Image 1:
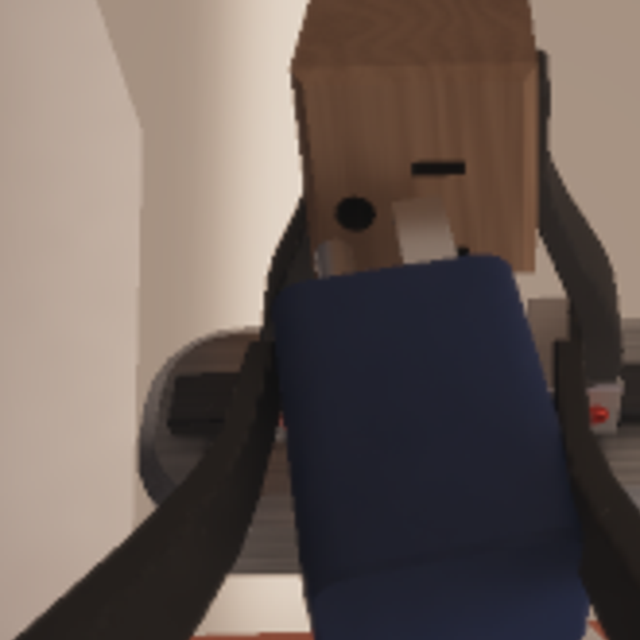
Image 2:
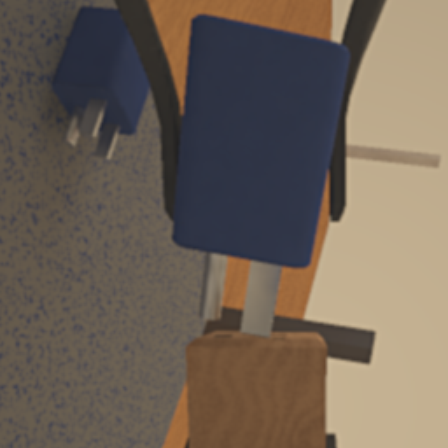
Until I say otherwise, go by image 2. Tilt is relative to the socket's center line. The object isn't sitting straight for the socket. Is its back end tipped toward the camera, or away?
Toward

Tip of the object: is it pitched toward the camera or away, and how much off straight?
Away, 14°

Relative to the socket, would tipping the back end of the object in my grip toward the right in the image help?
No

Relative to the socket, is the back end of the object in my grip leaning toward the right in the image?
Yes

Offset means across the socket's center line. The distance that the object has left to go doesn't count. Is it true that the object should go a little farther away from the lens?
Yes

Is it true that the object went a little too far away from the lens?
No

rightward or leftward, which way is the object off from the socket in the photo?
leftward

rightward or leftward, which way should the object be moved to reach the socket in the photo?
rightward

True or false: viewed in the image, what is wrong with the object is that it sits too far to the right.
False
